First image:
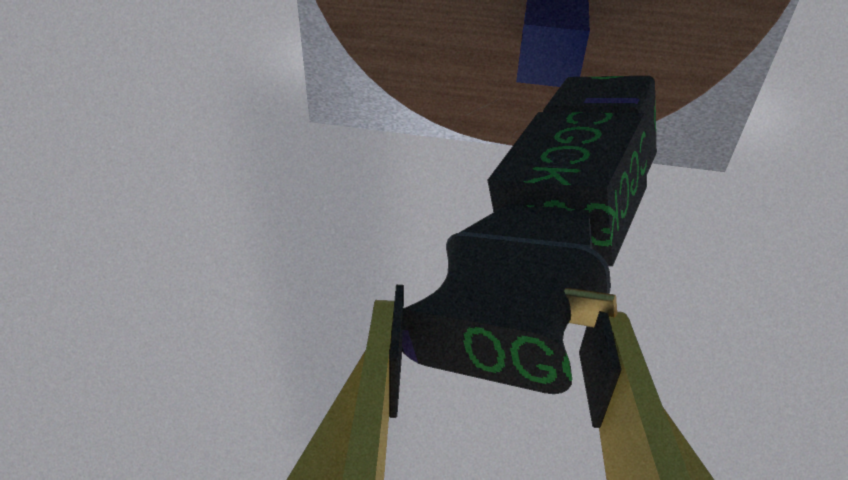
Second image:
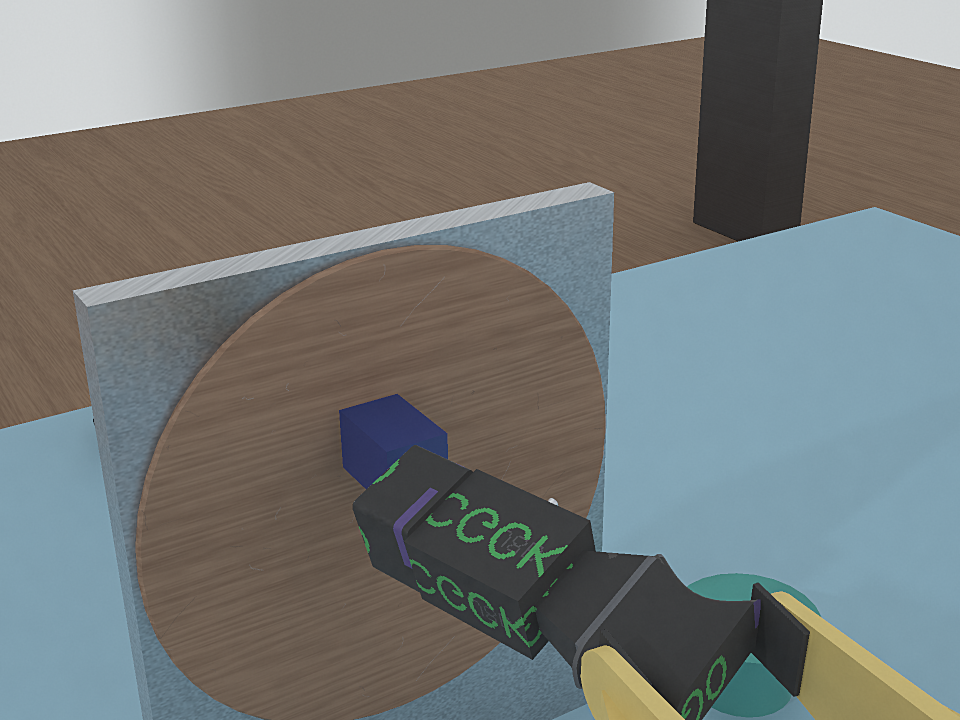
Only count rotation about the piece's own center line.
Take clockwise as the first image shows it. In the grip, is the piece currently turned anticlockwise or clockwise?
Anticlockwise
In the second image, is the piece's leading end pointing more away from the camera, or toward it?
Away
